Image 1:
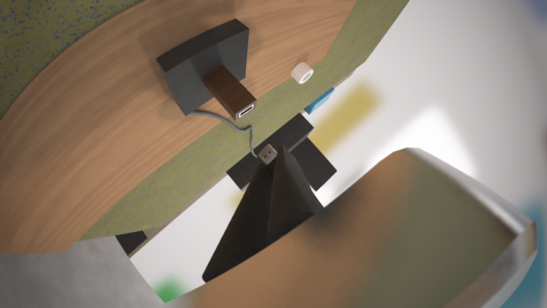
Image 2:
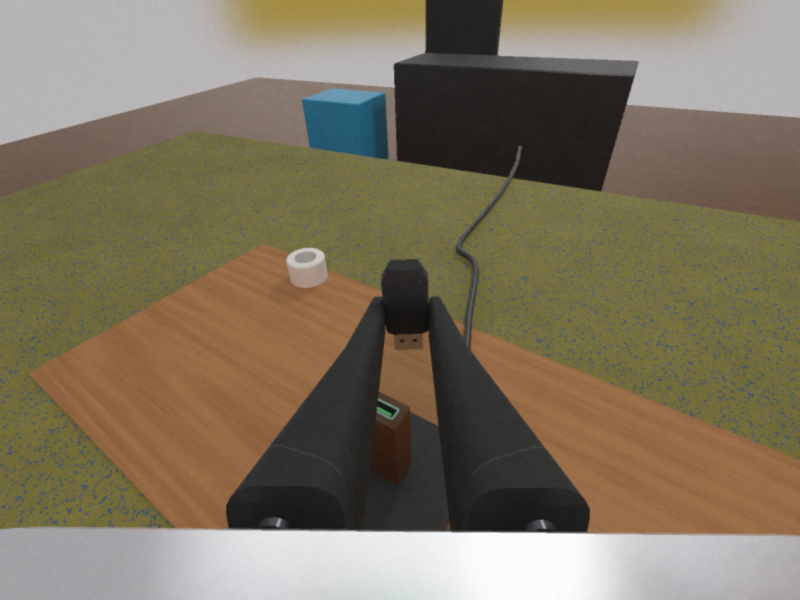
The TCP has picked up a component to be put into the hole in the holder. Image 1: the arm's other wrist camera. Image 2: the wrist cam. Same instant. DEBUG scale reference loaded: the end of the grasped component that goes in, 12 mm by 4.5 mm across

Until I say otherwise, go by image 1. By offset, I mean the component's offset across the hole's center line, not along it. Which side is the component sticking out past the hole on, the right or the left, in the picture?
left

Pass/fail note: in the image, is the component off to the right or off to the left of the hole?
Off to the left

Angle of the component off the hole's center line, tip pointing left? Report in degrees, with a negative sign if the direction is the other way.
1

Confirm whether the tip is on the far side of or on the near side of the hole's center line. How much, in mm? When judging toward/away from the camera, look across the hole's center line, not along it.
far side, 11.3 mm

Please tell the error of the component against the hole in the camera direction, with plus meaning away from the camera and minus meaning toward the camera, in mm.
+11.3 mm

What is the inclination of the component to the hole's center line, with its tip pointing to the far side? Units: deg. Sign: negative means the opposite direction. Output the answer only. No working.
3

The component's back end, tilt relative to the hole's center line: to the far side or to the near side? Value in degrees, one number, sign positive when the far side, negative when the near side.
-3

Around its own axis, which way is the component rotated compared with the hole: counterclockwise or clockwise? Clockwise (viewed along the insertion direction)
counterclockwise
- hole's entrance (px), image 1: [246, 110]
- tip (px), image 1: [263, 149]
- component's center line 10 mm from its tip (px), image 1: [271, 158]
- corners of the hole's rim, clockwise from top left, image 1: [240, 113], [252, 105], [252, 108], [240, 116]
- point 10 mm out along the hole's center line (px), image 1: [254, 119]
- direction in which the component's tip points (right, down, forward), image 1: [-0.67, -0.73, 0.17]
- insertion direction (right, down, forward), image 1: [-0.66, -0.74, 0.12]
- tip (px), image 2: [409, 346]
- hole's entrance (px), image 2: [383, 408]
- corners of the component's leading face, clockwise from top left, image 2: [395, 342], [423, 341], [423, 349], [394, 350]
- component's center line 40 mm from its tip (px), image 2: [404, 270]
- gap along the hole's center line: 30.4 mm
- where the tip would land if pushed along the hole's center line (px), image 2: [410, 392]
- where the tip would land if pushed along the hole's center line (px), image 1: [240, 122]

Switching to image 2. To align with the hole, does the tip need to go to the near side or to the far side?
near side

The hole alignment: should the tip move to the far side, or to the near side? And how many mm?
near side, 8.0 mm
